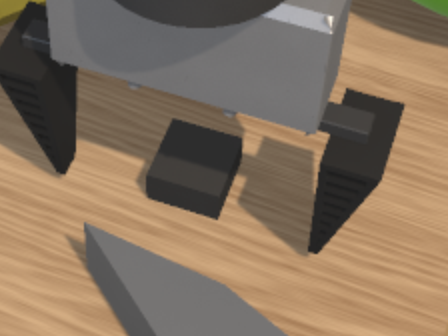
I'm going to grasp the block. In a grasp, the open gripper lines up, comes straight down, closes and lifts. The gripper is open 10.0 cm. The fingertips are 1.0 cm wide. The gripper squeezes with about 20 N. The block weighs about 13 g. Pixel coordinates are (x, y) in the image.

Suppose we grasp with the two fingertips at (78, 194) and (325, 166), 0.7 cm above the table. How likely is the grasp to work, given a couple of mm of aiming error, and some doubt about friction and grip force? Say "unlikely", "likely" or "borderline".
likely
